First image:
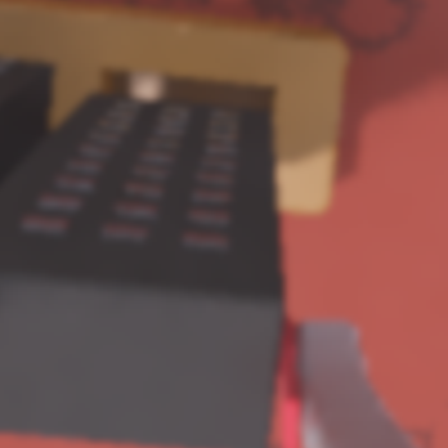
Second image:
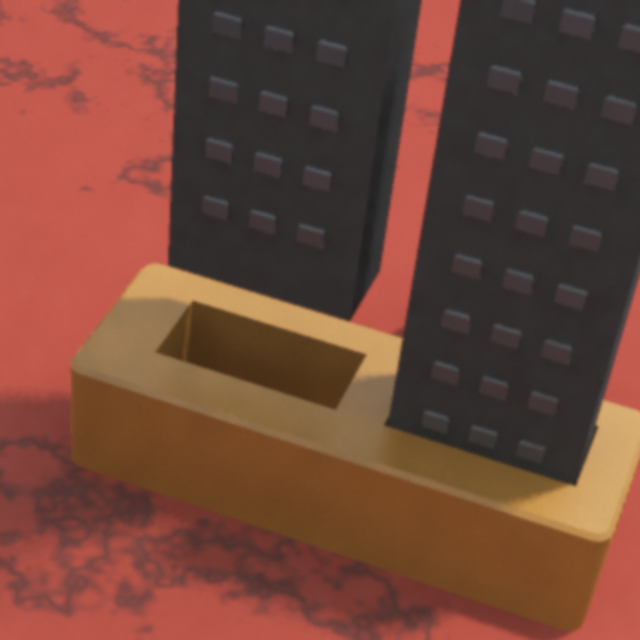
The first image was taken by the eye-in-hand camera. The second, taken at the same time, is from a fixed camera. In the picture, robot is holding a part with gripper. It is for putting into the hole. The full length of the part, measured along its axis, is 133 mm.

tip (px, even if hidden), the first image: (178, 143)

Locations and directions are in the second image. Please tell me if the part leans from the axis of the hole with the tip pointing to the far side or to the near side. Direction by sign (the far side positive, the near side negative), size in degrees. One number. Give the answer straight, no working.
0.0
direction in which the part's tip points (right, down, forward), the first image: [-0.02, -0.22, 0.98]
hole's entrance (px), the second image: (261, 353)

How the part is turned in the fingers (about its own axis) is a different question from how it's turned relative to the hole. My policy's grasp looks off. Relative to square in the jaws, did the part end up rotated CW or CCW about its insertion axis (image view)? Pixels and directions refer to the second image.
CW
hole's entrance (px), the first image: (185, 119)
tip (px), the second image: (274, 271)
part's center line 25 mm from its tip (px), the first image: (170, 166)
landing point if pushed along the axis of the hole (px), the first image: (183, 128)
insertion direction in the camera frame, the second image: [-0.08, 0.71, 0.70]
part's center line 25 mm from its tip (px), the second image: (285, 159)
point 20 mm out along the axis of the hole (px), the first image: (180, 134)
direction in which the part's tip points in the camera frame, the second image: [-0.08, 0.71, 0.70]
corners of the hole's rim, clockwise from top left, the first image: (101, 67), (277, 86), (268, 170), (94, 152)
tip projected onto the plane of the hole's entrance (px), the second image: (267, 348)
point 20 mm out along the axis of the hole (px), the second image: (269, 271)
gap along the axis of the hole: 18.9 mm

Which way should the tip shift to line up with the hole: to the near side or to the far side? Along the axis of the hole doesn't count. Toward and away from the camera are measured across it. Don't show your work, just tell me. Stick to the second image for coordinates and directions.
near side

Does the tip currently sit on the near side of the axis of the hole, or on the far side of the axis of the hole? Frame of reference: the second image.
far side

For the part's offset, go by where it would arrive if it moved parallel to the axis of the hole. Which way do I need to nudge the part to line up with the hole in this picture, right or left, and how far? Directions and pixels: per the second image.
Left, 0.9 mm

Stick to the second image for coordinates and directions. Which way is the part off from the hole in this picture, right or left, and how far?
Right, 0.9 mm

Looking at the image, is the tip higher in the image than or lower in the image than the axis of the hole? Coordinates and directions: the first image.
lower
